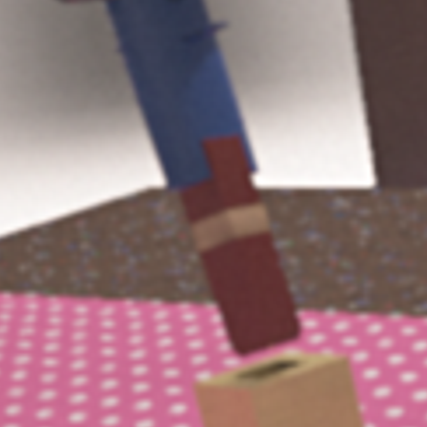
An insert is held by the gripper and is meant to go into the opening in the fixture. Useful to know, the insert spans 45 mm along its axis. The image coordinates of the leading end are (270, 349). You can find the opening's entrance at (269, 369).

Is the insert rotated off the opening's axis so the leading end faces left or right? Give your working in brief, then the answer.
Leading end at (270, 349)
20 mm back along its center line: (193, 114)
If it were straight, that would be at (211, 106)
The difference has a component of 19.7 px left
At about 12.4 px/mm, that's 19.7 / 12.4 = 1.6 mm
Its tail end leans asin(1.6 / 20) = 5° that way, so its leading end points right
Answer: Right
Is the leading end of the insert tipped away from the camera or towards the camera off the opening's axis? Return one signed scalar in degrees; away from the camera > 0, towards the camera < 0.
-10
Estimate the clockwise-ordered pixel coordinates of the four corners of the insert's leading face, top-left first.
(241, 358), (272, 348), (299, 340), (268, 349)
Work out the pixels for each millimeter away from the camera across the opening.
2.1
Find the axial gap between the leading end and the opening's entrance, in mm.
2.0
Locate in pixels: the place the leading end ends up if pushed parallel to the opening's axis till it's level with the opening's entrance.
(275, 371)
